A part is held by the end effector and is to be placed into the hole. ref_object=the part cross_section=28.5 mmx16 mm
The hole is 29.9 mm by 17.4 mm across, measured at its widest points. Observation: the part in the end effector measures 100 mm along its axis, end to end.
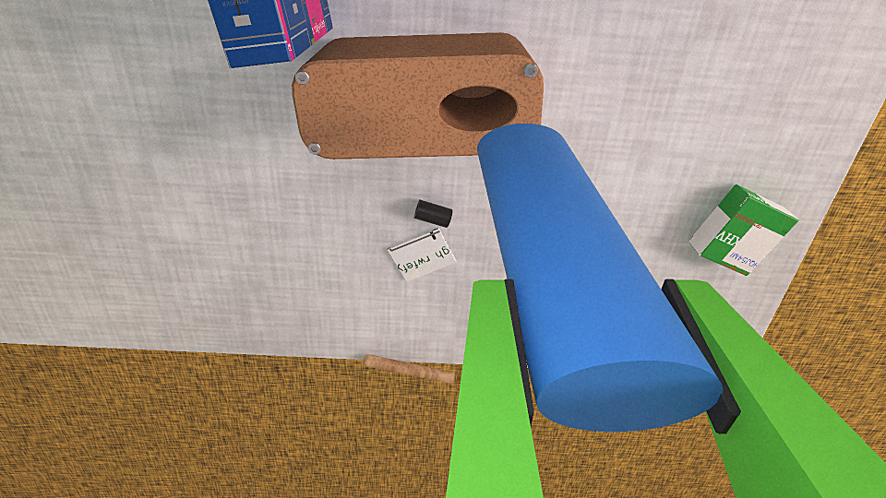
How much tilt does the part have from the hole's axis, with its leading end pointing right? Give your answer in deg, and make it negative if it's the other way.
-2
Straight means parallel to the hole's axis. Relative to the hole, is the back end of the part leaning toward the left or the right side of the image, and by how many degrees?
Toward the right side, 2 degrees
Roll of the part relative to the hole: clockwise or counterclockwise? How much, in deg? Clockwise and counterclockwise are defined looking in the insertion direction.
clockwise, 2°
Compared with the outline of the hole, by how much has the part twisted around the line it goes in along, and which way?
Clockwise, 2°.
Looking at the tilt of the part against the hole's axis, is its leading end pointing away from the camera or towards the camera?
towards
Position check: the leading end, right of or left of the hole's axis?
right
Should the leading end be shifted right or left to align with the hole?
left
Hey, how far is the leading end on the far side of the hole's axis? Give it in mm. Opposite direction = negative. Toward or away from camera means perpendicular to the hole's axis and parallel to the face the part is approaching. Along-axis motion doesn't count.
5
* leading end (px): (521, 147)
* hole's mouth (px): (477, 109)
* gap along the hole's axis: 38 mm
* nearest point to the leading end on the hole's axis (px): (484, 144)
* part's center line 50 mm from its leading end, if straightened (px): (548, 223)
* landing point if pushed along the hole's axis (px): (508, 112)
